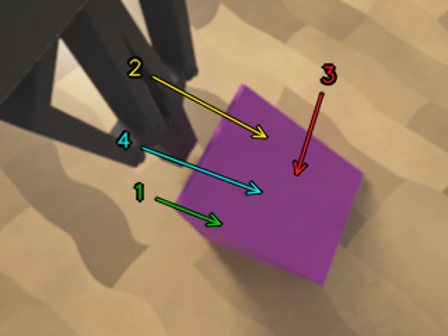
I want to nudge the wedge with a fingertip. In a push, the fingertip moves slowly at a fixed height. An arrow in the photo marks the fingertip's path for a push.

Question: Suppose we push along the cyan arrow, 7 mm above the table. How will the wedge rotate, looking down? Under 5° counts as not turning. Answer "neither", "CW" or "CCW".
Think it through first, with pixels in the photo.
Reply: The push goes from (142, 148) to (259, 191).
In the photo, it goes mostly right.
The center of mass is at (266, 188). Projected to the push's height, it's at (268, 195).
The push's line passes through the center of mass.
Pushing right, through the center of mass, slides it with almost no turn.
Answer: neither
